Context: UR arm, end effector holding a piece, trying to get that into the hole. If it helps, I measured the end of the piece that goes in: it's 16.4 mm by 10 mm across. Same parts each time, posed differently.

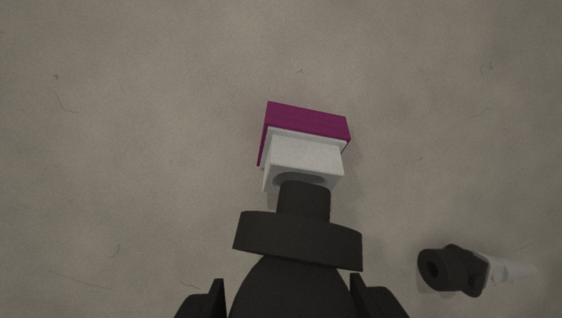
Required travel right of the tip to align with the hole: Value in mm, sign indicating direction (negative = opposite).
-2
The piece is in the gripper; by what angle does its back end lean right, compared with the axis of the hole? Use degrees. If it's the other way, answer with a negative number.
-8
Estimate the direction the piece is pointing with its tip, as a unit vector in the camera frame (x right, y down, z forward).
[0.16, -0.87, 0.46]

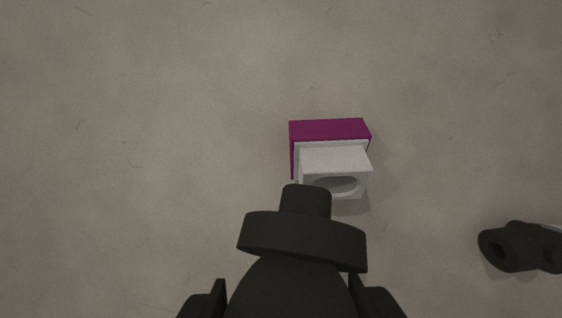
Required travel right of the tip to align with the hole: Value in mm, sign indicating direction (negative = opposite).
10
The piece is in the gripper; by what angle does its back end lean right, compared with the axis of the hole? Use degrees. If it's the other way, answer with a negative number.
-14
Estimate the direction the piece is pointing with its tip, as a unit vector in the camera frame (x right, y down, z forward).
[0.18, -0.82, 0.54]

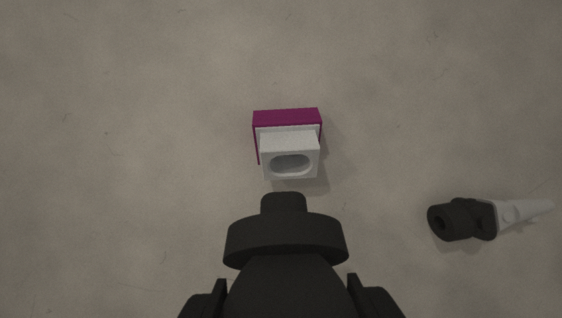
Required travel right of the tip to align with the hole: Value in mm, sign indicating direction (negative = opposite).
4
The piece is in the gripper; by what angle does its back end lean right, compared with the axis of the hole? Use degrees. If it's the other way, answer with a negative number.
-1
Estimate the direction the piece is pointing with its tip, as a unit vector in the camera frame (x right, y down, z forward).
[-0.03, -0.69, 0.73]

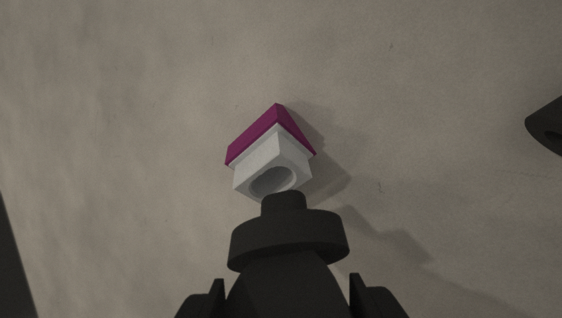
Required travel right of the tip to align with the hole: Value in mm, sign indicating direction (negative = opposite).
-3
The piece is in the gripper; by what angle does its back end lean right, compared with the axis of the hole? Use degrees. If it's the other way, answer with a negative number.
-3
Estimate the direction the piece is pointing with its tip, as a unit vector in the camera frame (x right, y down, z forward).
[-0.03, -0.69, 0.73]

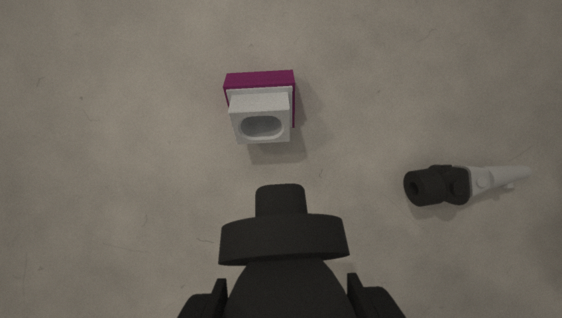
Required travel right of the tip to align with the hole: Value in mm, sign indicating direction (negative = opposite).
-7
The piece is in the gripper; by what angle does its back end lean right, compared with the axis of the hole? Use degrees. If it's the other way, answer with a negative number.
2
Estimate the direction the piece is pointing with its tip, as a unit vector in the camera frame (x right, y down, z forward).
[-0.06, -0.84, 0.55]

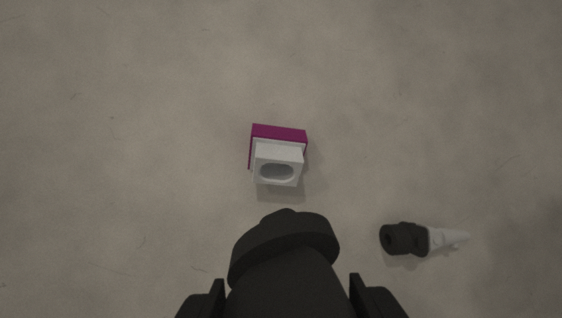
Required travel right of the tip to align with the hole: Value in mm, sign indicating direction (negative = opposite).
0
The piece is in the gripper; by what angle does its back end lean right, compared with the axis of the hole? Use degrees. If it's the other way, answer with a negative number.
2
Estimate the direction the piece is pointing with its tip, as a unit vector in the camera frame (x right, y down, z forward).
[-0.07, -0.36, 0.93]

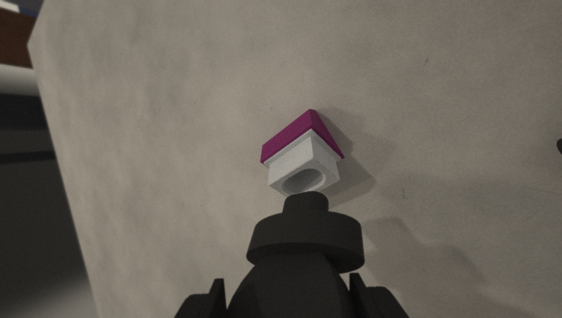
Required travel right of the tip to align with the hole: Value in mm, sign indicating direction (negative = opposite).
-1
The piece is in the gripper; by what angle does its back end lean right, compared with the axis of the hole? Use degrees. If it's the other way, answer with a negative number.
-9
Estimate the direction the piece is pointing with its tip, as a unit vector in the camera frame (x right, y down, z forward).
[0.19, -0.67, 0.72]

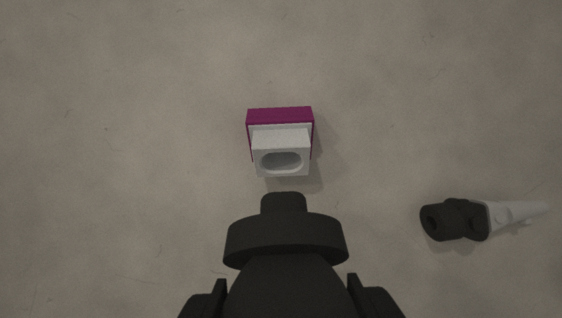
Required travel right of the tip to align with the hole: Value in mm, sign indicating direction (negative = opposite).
0
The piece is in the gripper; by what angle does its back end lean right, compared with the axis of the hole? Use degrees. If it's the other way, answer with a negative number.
0
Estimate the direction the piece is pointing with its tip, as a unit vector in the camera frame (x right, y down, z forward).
[-0.03, -0.69, 0.73]
